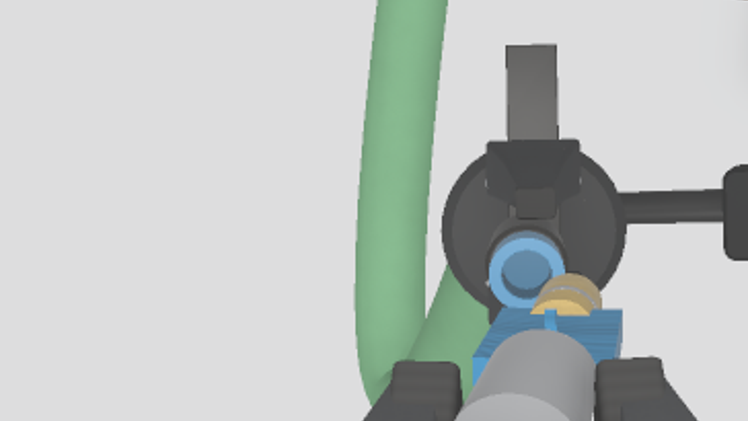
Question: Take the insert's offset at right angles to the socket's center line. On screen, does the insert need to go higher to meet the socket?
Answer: No
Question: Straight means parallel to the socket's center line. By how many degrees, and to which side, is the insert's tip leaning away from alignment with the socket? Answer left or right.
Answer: 10 degrees, right
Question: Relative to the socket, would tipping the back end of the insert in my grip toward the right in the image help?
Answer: Yes
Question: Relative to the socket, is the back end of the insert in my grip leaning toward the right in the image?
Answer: No
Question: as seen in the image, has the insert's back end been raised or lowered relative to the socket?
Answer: it's been lowered.
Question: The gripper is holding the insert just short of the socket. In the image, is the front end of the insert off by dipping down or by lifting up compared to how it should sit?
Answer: up
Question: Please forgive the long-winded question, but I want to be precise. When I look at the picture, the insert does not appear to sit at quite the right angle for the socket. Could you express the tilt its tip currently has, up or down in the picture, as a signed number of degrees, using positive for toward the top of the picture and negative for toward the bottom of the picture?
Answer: +7°
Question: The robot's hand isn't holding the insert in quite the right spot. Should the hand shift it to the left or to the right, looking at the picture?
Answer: It should shift it to the left.
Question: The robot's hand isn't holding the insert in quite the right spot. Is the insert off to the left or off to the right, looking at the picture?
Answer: It's off to the right.
